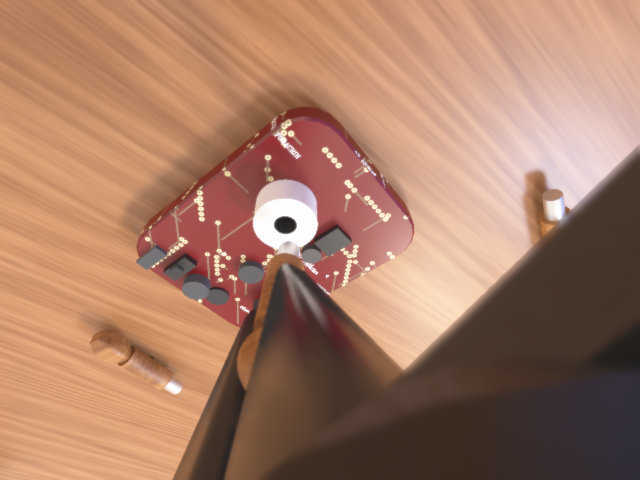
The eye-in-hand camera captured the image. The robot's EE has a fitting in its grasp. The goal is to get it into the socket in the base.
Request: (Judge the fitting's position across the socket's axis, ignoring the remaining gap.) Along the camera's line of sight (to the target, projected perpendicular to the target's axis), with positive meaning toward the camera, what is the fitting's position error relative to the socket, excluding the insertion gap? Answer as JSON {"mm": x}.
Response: {"mm": -1}

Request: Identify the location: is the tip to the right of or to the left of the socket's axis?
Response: Right

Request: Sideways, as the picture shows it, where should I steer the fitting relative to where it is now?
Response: Further left

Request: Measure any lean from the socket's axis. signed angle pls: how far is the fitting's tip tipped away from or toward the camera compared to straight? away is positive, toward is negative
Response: +8°
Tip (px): [289, 249]
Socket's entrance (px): [285, 225]
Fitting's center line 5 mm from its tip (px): [287, 262]
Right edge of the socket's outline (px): [297, 225]
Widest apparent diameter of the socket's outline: 24 px
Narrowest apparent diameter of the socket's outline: 18 px
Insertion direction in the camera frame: [-0.03, -0.64, 0.77]
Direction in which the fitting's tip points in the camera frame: [0.03, -0.52, 0.85]
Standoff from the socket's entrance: 8 mm
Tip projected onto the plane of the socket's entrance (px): [290, 228]
